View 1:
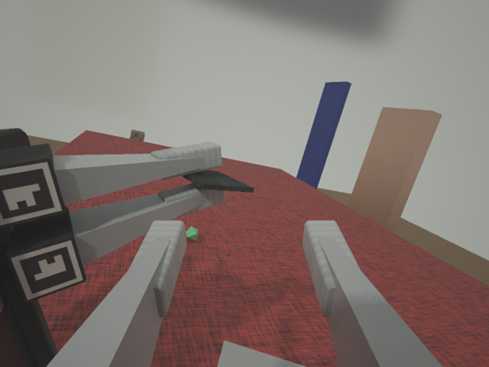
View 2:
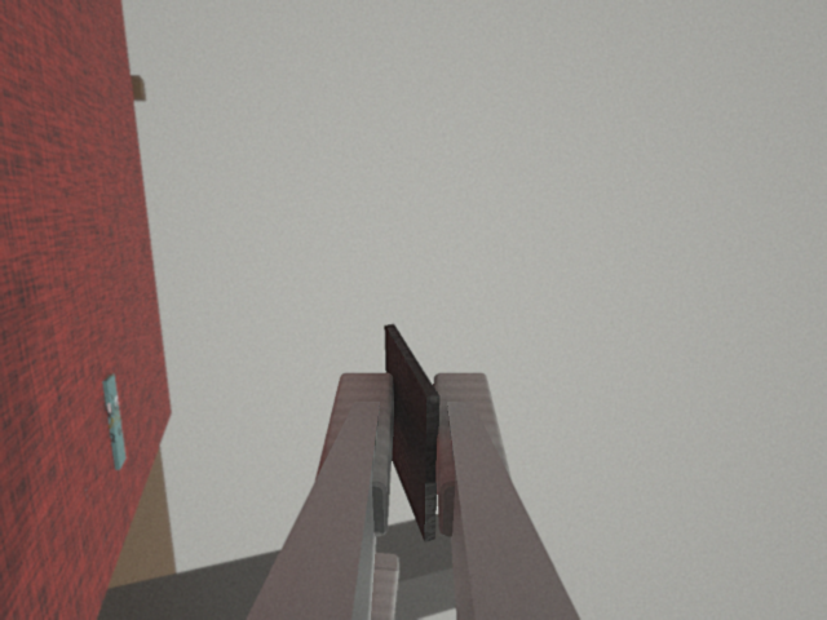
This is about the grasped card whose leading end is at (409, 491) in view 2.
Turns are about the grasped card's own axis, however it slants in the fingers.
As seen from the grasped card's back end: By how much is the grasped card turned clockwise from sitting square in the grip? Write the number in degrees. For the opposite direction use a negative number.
-18
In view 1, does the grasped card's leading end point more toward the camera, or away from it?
Toward
